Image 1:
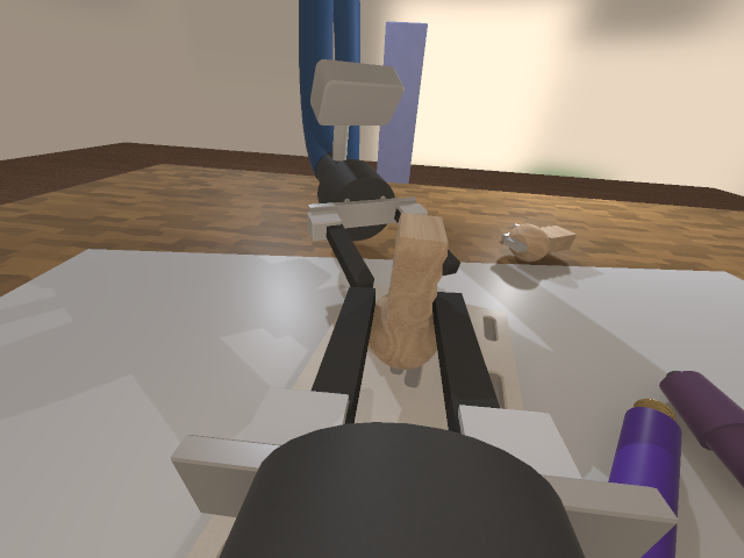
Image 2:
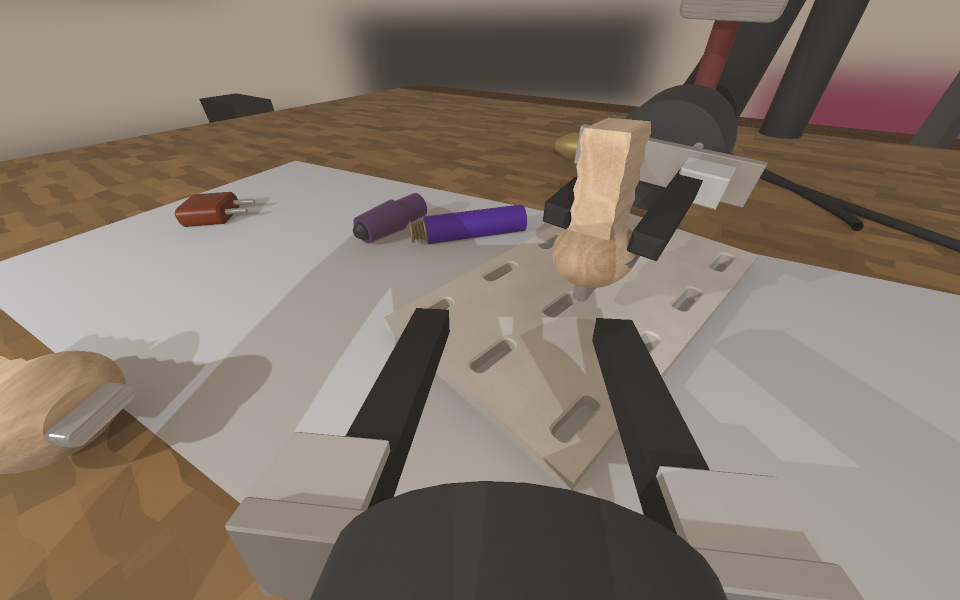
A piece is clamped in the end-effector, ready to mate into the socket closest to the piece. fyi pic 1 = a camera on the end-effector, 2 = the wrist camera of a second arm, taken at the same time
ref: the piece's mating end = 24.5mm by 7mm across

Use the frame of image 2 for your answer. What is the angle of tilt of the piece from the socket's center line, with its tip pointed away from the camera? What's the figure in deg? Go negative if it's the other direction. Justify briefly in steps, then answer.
Tip at [587, 289]
50 mm back along its center line: [605, 195]
If it were straight, that would be at [607, 196]
The difference has a component of 1.5 px farther from the camera
At about 0.88 px/mm, that's 1.5 / 0.88 = 1.7 mm
Its tail end leans asin(1.7 / 50) = 2° that way, so its tip points closer to the camera
Answer: -2
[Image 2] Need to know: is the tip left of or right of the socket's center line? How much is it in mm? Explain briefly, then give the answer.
Tip at [587, 289], socket at [561, 303]
Gap along the axis ≈ 11.9 mm
Pushed straight in, it lands at [583, 307]
Its miss has a component of 22.0 px right
Scale that way ≈ 1.9 px/mm
Offset = 22.0 / 1.9 = 11.6 mm
Answer: right, 11.6 mm
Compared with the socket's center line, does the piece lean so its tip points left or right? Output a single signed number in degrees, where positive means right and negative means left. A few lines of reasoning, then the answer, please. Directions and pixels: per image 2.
Tip at [587, 289]
50 mm back along its center line: [605, 195]
If it were straight, that would be at [607, 196]
The difference has a component of 2.2 px left
At about 2.41 px/mm, that's 2.2 / 2.41 = 0.9 mm
Its tail end leans asin(0.9 / 50) = 1° that way, so its tip points right
Answer: 1
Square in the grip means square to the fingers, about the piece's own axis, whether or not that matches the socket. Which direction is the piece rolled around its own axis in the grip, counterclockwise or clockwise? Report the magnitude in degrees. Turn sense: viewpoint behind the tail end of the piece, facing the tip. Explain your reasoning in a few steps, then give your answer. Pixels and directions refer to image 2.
Across its tip, its midline runs from [581, 287] to [593, 291]
Square in the fingers, that would run from [581, 287] to [593, 291]
So it's rolled about 0°
Answer: 0 deg
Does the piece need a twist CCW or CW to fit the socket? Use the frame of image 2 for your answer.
It needs a 10° twist CW.
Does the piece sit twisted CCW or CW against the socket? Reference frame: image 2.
It sits twisted 10° CCW.
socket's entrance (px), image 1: [413, 368]
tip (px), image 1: [397, 356]
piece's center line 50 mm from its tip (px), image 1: [411, 283]
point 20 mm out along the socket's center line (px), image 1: [418, 343]
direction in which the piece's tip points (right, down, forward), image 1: [-0.08, 0.82, 0.56]
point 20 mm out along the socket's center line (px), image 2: [566, 273]
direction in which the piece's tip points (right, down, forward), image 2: [0.02, 0.81, 0.59]
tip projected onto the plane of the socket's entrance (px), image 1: [395, 371]
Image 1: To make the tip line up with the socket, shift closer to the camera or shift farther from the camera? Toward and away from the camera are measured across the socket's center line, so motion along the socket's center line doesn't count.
farther
